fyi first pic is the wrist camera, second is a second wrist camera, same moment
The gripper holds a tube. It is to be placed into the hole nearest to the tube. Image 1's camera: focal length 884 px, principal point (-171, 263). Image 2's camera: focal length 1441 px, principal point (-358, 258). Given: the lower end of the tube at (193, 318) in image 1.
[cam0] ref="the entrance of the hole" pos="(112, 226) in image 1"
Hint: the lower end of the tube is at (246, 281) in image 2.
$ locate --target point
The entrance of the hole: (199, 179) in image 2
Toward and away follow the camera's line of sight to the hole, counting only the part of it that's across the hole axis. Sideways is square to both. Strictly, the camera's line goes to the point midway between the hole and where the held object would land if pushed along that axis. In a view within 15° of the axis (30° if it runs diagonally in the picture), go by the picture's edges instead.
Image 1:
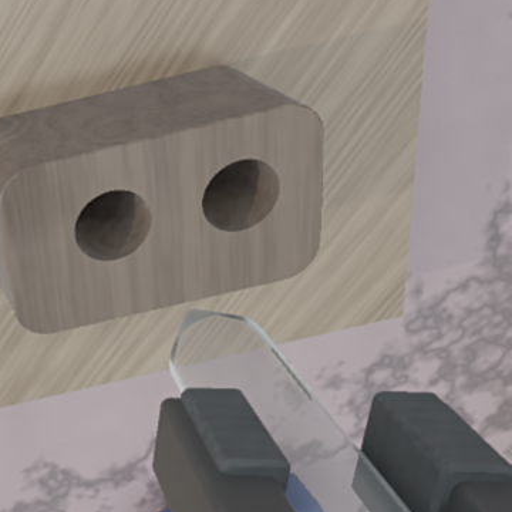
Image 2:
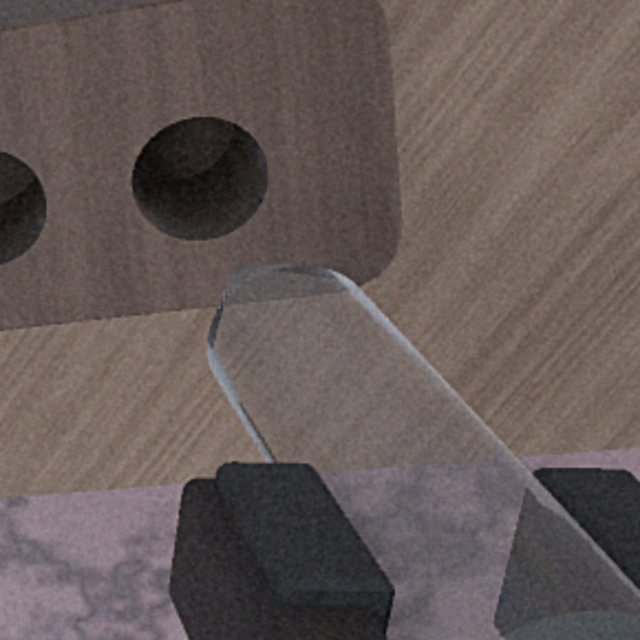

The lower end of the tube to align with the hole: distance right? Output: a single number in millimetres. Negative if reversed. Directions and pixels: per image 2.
0.0
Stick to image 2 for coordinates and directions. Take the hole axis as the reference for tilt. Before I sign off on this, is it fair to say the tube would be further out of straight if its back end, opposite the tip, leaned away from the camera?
Yes
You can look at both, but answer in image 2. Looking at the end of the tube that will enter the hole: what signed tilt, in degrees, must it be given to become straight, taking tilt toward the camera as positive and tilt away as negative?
-7.5°
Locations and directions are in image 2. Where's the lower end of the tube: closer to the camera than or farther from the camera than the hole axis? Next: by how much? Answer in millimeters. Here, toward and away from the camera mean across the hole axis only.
0.0 mm
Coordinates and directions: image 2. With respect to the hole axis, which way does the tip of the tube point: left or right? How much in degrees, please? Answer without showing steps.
left, 5.7°
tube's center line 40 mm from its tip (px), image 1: (300, 478)
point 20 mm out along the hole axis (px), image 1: (155, 274)
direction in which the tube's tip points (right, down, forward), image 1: [0.08, -0.39, 0.92]
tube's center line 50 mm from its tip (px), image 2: (498, 615)
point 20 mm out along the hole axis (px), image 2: (223, 232)
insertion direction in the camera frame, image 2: [0.23, -0.32, 0.92]
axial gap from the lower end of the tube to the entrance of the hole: 34.8 mm
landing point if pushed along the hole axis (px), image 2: (199, 179)
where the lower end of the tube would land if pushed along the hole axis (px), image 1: (112, 225)
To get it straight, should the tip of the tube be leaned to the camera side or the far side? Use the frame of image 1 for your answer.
Lean it 8.6° to the camera side.
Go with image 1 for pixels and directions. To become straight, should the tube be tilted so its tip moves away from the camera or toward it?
It should be tilted so its tip moves toward the camera.
